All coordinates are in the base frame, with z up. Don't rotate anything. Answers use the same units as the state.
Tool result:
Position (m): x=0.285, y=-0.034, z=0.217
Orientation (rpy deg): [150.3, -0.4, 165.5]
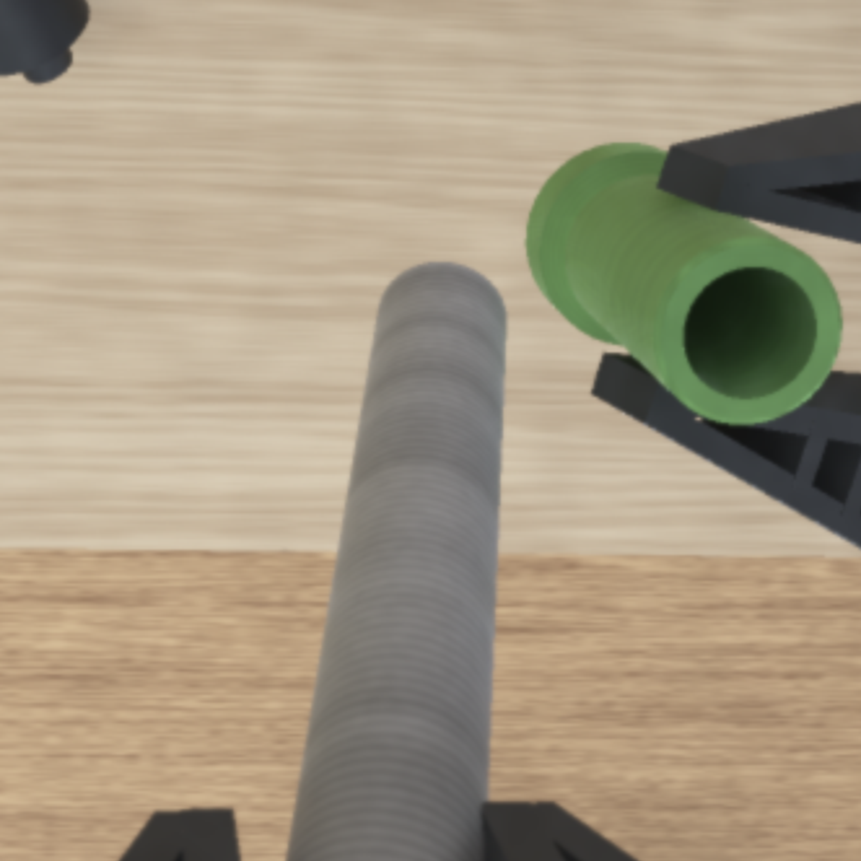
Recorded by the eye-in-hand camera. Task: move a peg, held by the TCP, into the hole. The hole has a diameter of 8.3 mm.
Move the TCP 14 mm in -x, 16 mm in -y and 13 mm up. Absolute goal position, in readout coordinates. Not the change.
x=0.271, y=-0.050, z=0.230

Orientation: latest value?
[150.3, -0.4, 165.5]
